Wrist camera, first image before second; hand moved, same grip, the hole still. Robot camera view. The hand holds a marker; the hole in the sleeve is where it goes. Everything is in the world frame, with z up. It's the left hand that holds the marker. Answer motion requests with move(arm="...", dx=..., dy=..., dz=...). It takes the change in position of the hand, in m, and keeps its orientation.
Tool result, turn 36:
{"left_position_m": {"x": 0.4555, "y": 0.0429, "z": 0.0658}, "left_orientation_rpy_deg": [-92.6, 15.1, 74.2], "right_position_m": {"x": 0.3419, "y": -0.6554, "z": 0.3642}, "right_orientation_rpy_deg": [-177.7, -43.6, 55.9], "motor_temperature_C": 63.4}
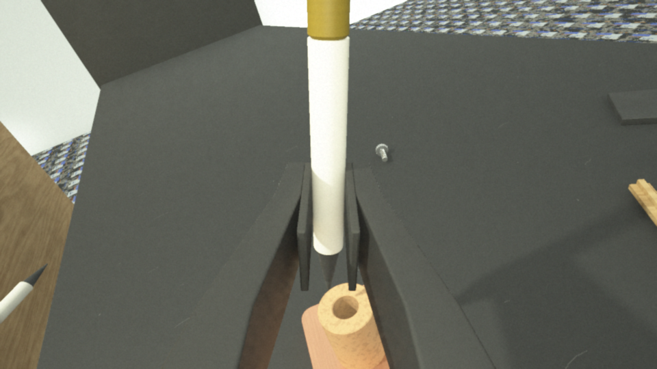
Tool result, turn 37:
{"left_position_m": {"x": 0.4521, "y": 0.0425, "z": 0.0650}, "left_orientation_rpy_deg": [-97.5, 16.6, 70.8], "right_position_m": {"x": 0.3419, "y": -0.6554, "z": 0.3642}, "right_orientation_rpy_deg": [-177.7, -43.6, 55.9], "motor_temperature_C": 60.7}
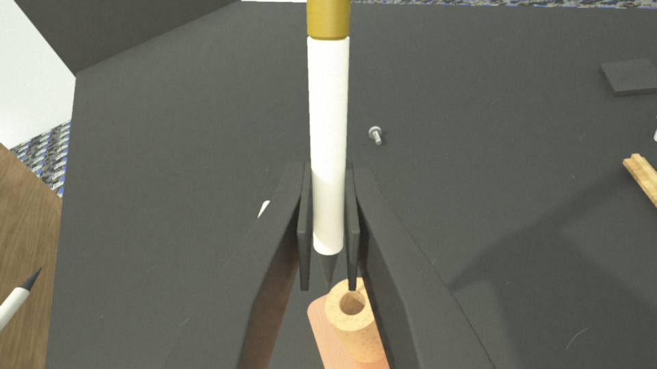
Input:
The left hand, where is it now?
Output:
{"x": 0.4521, "y": 0.0425, "z": 0.0650}

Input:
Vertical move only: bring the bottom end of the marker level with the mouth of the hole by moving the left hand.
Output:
move(arm="left", dx=0.0000, dy=0.0000, dz=-0.0125)

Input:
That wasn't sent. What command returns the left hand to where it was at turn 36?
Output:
move(arm="left", dx=0.0034, dy=0.0004, dz=0.0008)
